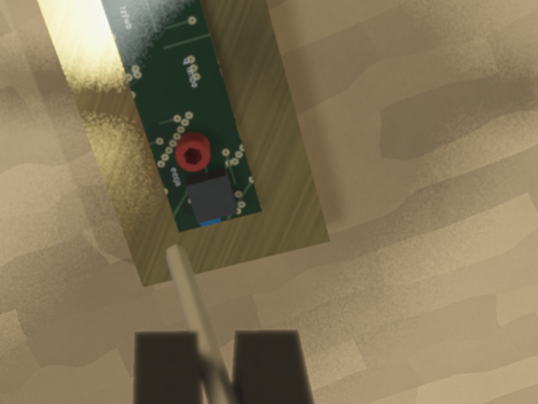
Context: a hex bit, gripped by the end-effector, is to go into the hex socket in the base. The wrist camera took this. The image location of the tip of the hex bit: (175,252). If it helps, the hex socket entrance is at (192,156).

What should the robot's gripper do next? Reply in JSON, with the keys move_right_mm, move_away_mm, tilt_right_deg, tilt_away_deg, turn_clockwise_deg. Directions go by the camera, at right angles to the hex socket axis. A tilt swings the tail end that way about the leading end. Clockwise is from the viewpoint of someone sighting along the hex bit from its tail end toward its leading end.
{"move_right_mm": 2.6, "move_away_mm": -1.2, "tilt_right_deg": -11, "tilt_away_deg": 1, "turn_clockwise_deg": -17}

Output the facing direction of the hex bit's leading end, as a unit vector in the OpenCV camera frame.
[-0.15, -0.32, 0.94]

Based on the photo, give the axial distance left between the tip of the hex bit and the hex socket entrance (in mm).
41 mm

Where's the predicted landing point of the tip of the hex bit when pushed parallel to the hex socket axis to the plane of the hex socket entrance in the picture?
(181,160)
